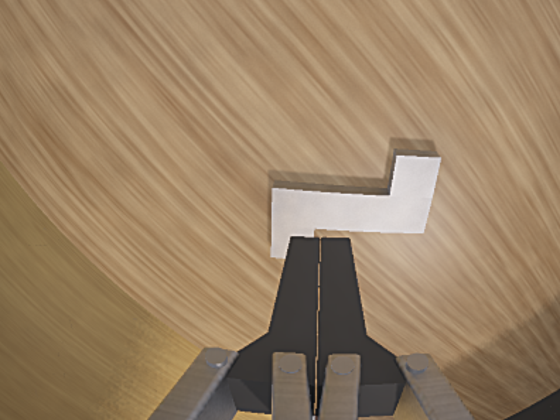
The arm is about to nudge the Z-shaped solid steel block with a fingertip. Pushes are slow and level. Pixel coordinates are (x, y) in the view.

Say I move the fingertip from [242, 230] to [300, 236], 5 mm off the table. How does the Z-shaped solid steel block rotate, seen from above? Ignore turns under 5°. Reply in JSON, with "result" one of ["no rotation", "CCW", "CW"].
{"result": "CCW"}
